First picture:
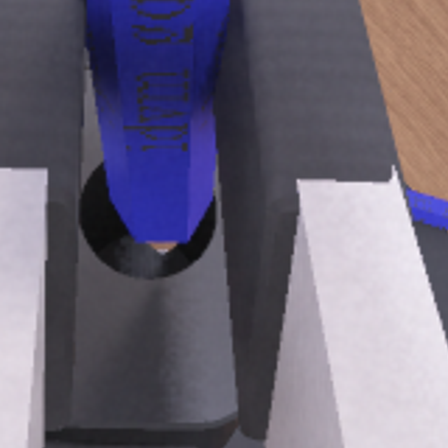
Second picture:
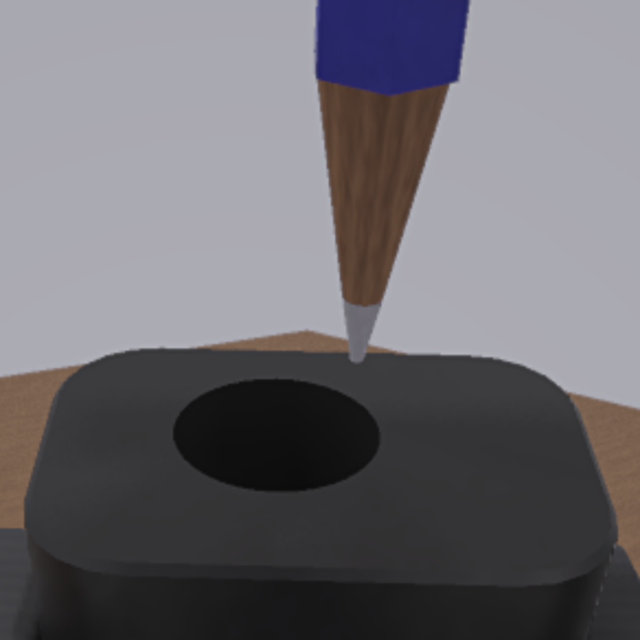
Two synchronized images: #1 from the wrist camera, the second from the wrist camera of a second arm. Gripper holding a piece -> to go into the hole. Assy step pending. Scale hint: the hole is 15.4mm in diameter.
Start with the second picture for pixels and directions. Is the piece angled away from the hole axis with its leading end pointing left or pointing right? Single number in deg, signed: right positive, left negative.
0
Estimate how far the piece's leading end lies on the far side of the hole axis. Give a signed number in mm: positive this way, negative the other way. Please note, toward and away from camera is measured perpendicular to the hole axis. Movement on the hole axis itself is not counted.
+1.7
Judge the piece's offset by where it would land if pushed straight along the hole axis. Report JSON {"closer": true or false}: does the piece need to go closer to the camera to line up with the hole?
{"closer": true}
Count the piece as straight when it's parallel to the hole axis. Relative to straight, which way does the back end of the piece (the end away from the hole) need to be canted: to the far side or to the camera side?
Far side
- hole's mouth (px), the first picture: [148, 211]
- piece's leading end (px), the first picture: [163, 249]
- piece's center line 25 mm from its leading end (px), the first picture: [160, 182]
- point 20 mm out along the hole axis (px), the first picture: [152, 157]
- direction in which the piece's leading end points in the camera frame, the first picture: [0.10, 0.38, 0.92]
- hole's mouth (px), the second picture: [276, 431]
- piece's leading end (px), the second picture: [356, 359]
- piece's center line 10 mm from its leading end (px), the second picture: [369, 223]
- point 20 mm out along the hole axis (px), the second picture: [287, 153]
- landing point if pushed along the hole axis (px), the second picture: [350, 423]
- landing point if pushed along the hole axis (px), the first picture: [161, 260]
